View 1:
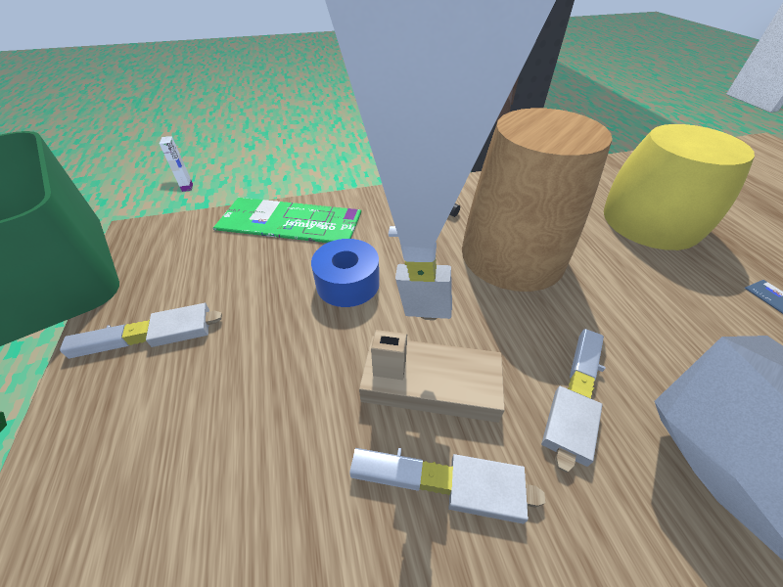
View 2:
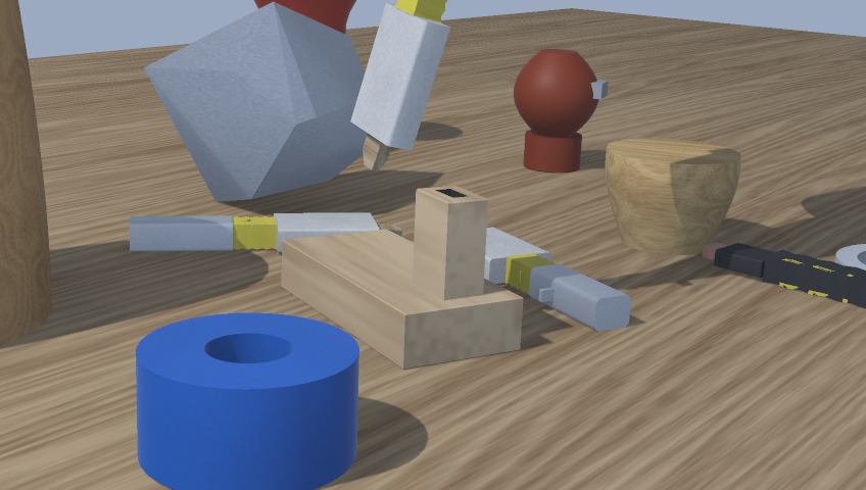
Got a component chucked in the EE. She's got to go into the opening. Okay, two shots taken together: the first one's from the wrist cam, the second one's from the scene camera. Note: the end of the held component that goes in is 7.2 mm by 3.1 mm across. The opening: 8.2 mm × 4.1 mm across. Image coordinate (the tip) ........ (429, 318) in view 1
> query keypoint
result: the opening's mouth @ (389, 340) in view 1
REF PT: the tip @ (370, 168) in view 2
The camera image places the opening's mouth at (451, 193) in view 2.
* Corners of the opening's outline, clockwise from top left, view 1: (381, 335), (399, 338), (398, 345), (379, 343)
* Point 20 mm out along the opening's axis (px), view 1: (389, 311)
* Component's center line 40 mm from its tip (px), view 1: (422, 268)
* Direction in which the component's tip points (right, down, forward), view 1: [0.15, 0.51, 0.85]
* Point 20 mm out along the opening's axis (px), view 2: (455, 106)
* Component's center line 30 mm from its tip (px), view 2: (408, 45)
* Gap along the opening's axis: 3.4 mm
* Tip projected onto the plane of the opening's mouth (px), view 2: (370, 182)
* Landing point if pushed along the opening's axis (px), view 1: (429, 323)

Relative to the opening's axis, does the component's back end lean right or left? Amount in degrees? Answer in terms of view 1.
Left, 8°

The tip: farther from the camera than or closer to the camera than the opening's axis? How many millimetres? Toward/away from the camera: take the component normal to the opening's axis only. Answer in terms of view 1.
Farther, 11.2 mm

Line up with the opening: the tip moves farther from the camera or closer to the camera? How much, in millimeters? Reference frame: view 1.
Closer, 11.2 mm

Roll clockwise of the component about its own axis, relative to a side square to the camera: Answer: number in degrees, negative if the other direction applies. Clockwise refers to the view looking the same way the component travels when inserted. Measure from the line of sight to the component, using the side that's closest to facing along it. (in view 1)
+13

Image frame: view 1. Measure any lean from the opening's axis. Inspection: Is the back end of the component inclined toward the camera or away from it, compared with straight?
The back end is inclined 13° toward the camera.

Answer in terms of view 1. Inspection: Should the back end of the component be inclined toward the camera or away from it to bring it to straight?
The back end should be inclined 13° away from the camera.

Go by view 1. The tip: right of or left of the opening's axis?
Right

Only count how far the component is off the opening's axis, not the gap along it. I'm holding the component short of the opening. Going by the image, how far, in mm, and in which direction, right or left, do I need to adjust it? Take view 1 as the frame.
17.3 mm, left
